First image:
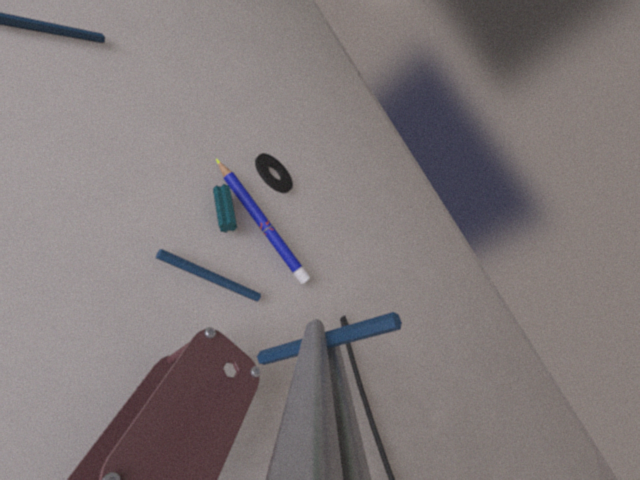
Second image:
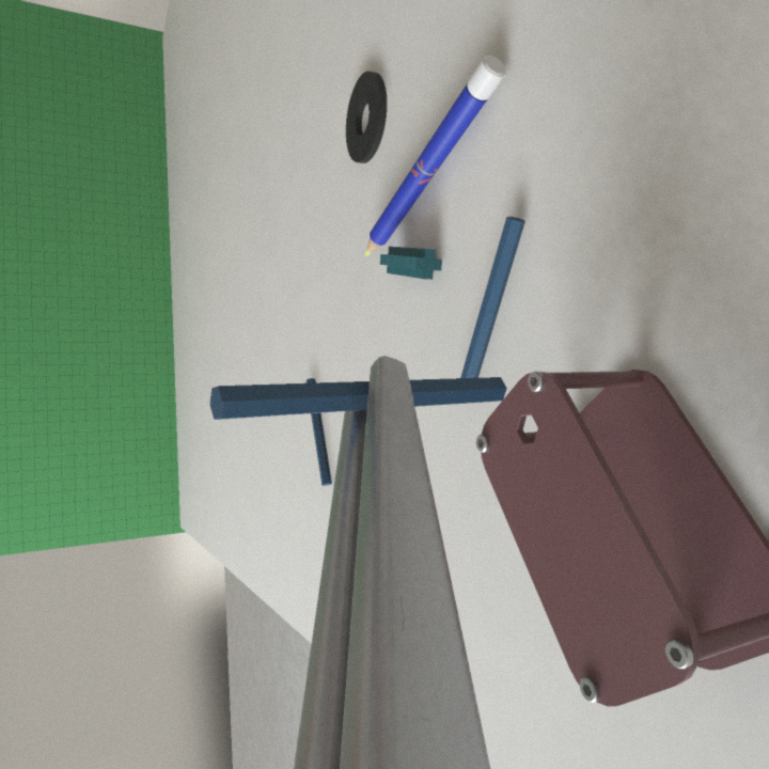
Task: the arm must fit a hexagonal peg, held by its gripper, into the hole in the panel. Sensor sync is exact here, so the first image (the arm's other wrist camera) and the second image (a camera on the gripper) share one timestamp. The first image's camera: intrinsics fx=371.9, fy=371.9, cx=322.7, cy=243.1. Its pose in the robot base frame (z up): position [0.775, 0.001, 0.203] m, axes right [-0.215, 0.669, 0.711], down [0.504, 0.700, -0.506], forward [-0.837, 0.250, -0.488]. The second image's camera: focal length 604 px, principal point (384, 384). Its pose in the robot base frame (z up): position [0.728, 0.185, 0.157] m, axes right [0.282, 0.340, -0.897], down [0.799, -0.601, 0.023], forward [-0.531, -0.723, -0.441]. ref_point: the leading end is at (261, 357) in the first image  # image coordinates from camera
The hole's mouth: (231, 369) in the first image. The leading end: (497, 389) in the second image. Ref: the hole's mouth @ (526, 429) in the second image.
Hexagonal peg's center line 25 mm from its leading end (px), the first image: (296, 348)
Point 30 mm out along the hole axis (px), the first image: (268, 347)
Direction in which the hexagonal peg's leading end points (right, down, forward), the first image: [-0.77, 0.35, 0.54]
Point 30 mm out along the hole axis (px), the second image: (439, 435)
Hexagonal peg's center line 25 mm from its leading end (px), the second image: (430, 392)
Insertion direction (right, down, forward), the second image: [0.90, -0.02, 0.44]
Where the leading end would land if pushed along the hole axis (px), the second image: (528, 388)
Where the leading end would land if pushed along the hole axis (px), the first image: (249, 365)
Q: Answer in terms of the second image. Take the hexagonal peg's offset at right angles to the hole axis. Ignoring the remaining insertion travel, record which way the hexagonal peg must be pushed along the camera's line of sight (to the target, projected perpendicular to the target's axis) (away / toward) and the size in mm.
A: Away, 1.8 mm
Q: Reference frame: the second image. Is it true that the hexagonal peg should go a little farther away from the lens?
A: Yes
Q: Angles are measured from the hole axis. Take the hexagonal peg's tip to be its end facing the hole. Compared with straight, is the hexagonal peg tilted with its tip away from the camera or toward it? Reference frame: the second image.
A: It's tilted with its tip away from the camera.
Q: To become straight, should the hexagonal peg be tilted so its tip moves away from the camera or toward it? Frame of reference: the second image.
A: It should be tilted so its tip moves toward the camera.
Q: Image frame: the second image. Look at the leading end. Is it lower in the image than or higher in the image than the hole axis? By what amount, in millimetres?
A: 11.9 mm higher
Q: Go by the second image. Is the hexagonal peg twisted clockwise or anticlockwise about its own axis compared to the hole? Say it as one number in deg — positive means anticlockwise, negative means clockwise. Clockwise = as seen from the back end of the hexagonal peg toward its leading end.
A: -2
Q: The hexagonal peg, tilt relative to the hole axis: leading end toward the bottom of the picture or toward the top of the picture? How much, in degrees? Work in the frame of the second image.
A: 1 deg up
